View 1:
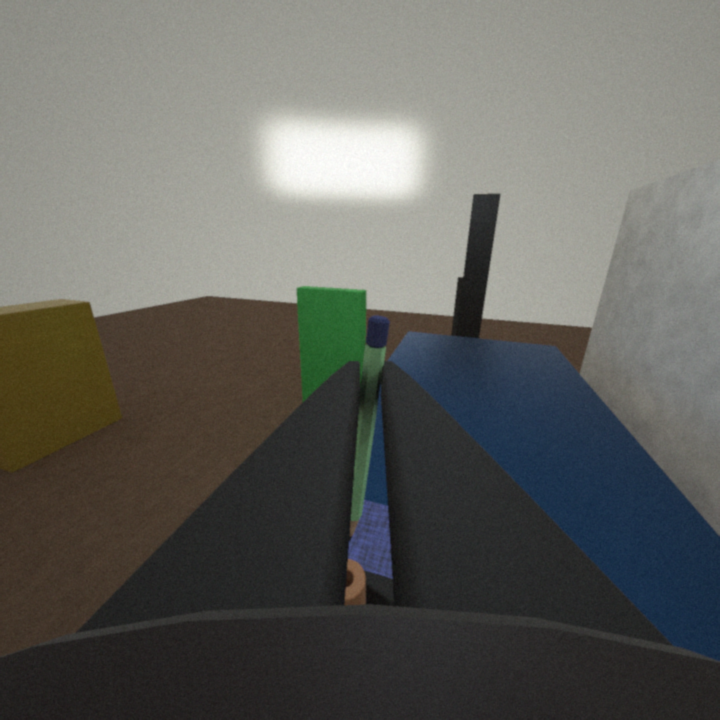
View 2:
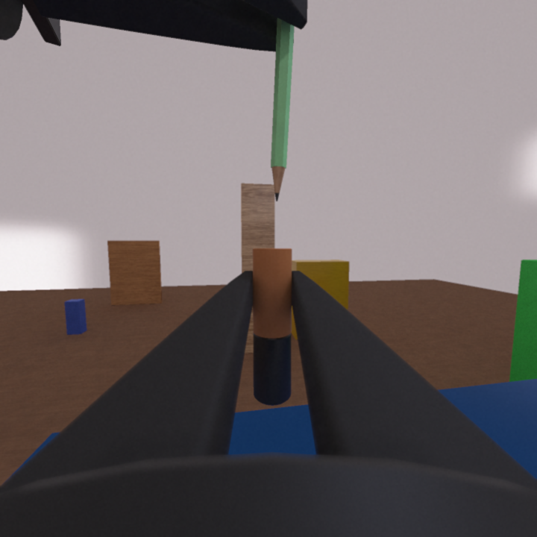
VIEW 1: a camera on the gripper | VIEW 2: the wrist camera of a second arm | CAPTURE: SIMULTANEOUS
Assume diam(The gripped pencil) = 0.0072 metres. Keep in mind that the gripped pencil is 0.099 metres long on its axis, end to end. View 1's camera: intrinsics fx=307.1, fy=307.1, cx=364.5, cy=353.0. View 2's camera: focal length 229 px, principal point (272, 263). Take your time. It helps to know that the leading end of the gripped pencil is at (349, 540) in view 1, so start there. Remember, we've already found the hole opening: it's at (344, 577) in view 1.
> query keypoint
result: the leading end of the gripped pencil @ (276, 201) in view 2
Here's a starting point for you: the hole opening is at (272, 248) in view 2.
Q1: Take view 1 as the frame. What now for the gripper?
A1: Tilt the gripped pencil's rear end 7° left, pivoting on its leading end. Move the gripped pencil 2.7 mm left and 0.8 mm closer to the camera. Then slide it straight in.
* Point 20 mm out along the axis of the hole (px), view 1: (343, 545)
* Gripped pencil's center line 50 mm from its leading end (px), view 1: (362, 443)
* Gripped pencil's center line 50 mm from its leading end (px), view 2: (282, 80)
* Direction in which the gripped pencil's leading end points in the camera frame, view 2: [-0.05, 0.98, 0.17]
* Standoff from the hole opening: 21.7 mm
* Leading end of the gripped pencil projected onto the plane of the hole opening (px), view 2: (276, 248)
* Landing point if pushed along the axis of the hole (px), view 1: (350, 575)
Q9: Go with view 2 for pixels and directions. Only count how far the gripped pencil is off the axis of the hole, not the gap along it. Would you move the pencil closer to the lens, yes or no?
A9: No
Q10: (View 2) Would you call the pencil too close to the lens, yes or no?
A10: Yes
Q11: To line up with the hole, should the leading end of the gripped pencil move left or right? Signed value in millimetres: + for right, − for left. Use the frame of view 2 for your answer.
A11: -2.1
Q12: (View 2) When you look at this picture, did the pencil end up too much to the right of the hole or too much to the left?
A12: right
